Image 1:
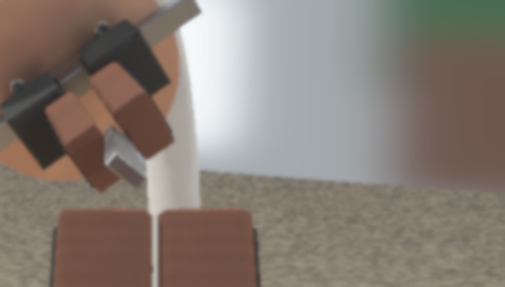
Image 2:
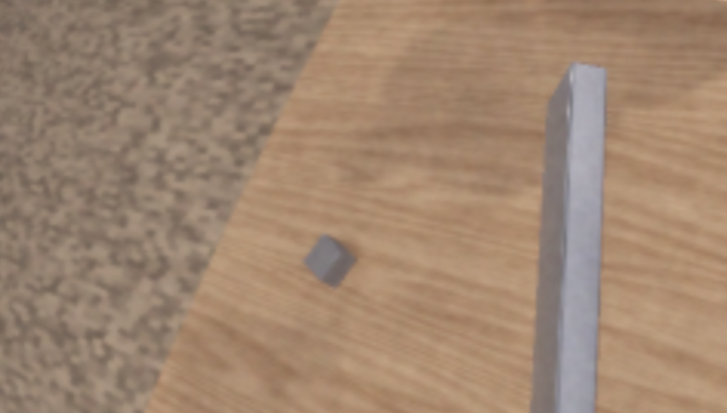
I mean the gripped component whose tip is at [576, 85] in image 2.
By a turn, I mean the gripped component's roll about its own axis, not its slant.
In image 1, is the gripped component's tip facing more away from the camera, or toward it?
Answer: toward
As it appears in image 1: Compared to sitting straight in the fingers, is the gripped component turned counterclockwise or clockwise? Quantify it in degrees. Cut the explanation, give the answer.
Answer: counterclockwise, 16°
